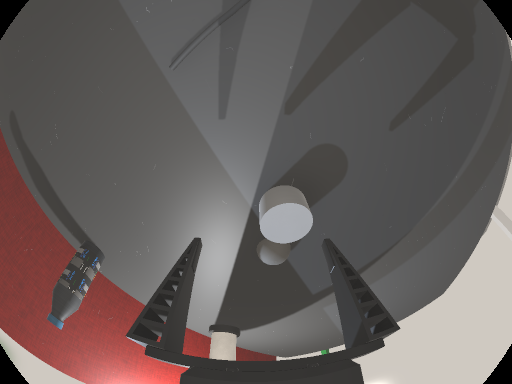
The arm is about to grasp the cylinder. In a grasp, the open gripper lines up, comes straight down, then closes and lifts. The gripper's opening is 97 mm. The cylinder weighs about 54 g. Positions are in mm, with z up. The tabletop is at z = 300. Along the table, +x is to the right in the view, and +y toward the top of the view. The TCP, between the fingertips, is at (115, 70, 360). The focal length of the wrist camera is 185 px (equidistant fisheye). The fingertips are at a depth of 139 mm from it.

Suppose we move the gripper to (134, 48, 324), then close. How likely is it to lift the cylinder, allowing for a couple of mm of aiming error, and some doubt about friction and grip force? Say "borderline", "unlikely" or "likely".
borderline

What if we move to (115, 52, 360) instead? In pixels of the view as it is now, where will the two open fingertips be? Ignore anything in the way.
(205, 255) and (317, 256)

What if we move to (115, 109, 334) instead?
(200, 182) and (323, 185)

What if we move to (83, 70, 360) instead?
(165, 239) and (284, 244)

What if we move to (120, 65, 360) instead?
(208, 246) and (325, 246)

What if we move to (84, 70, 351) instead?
(170, 232) and (284, 236)

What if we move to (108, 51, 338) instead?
(202, 238) and (304, 240)

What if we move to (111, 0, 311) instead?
(216, 252) and (295, 253)
